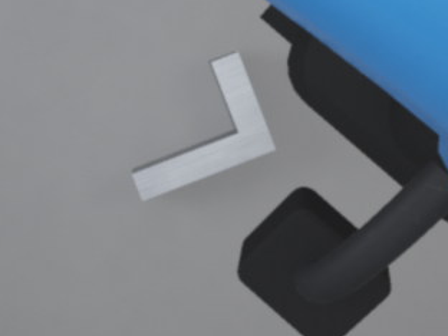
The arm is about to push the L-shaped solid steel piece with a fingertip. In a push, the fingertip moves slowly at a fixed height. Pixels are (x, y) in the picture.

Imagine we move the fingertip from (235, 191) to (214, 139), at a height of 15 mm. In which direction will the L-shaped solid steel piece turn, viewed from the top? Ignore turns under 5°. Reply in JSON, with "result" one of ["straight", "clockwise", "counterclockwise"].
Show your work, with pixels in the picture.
In the picture, it goes mostly up.
The center of mass is at (214, 135).
The push's line passes through the center of mass.
Pushing up, through the center of mass, slides it with almost no turn.
Answer: {"result": "straight"}
